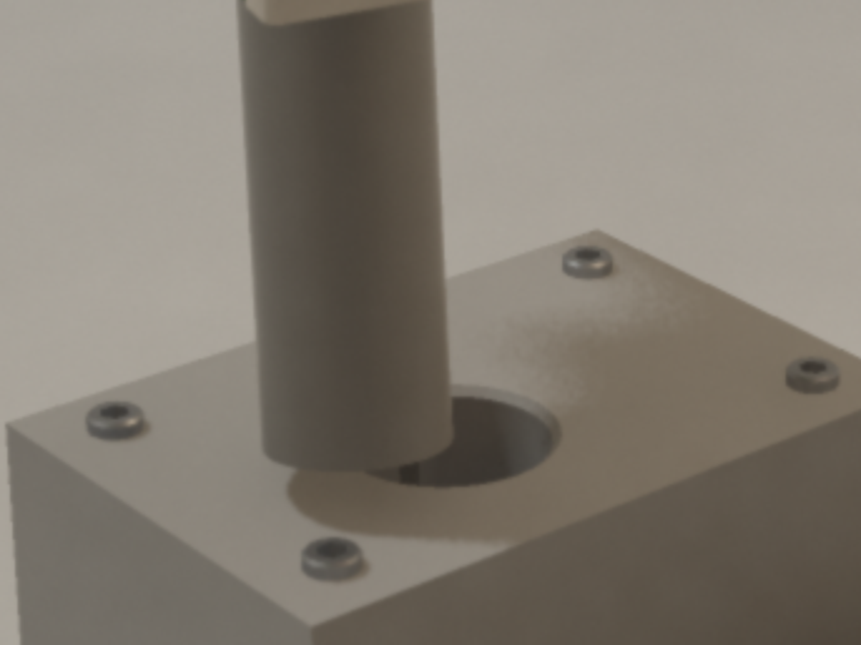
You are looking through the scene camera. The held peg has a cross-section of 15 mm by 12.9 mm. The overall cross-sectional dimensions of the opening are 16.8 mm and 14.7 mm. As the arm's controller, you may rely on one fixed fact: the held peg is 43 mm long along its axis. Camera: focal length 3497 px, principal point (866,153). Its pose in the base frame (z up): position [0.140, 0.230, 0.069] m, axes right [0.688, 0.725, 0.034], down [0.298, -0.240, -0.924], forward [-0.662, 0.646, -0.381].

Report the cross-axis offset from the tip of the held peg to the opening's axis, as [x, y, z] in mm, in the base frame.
[-2.1, 9.2, 0.0]
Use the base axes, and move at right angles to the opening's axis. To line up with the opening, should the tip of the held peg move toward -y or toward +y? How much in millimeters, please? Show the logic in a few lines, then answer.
Move to the right ≈ 6.2 mm, along [0.59, 0.81, 0.00]
Move away from the viewer ≈ 7.1 mm, along [-0.81, 0.59, 0.00]
y: 6.2 × 0.81 + 7.1 × 0.59 = 9.2 mm
So: 9.2 mm +y
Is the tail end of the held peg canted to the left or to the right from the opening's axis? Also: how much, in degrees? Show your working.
Tip at (357,442)
20 mm back along its center line: (342,156)
If it were straight, that would be at (351,171)
The difference has a component of 8.8 px to the left
At about 15.24 px/mm, that's 8.8 / 15.24 = 0.6 mm
Its tail end leans asin(0.6 / 20) = 2° that way, so its tip points to the right
So: 2 degrees left
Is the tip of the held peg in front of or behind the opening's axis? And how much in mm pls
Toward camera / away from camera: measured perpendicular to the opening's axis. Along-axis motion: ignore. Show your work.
Tip at (357,442), opening at (448,434)
Gap along the axis ≈ 3.3 mm
Pushed straight in, it lands at (358,484)
Its miss has a component of 47.5 px toward the viewer
Scale that way ≈ 6.65 px/mm
Offset = 47.5 / 6.65 = 7.1 mm
So: 7.1 mm in front
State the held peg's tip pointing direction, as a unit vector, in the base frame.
[0.15, -0.08, -0.99]
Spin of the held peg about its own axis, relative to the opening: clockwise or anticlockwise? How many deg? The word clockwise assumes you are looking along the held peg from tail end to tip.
14 degrees clockwise
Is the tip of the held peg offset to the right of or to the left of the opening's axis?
left
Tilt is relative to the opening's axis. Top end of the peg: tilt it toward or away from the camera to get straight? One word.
toward
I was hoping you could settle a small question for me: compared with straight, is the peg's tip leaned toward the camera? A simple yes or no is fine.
Yes
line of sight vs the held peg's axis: 73 degrees
